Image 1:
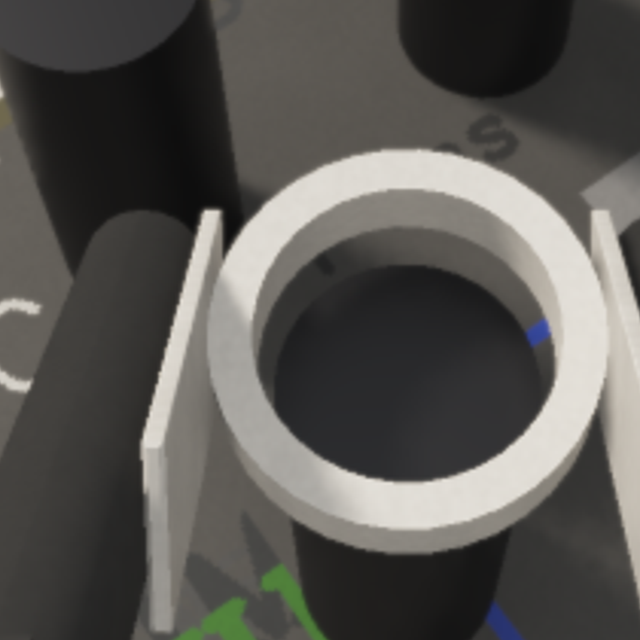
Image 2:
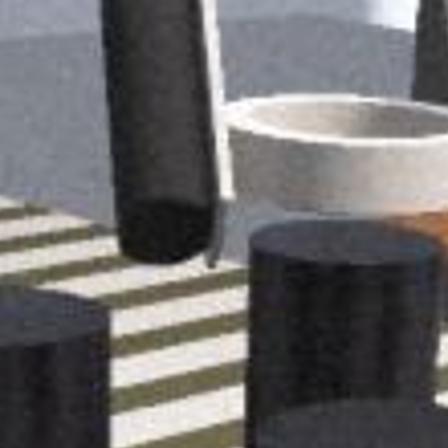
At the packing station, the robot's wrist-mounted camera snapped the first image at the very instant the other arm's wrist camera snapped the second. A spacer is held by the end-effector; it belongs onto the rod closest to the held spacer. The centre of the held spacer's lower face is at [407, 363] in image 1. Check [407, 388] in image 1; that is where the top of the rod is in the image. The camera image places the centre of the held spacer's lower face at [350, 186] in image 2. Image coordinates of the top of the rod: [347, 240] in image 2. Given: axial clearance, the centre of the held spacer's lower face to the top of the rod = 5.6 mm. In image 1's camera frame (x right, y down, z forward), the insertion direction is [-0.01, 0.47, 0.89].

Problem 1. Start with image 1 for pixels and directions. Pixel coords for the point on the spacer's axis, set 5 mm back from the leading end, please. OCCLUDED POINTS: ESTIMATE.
[407, 339]

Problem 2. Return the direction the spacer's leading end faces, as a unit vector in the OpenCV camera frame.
[0.00, 0.47, 0.88]

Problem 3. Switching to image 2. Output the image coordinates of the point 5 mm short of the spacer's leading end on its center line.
[353, 137]

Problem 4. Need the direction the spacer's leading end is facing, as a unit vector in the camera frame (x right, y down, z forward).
[-0.05, 0.93, 0.37]

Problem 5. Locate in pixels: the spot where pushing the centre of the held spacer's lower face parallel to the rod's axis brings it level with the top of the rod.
[348, 240]

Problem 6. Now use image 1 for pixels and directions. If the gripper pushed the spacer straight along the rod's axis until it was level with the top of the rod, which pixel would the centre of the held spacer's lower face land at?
[405, 388]

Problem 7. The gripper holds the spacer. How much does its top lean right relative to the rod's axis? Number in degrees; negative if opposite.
-0.6
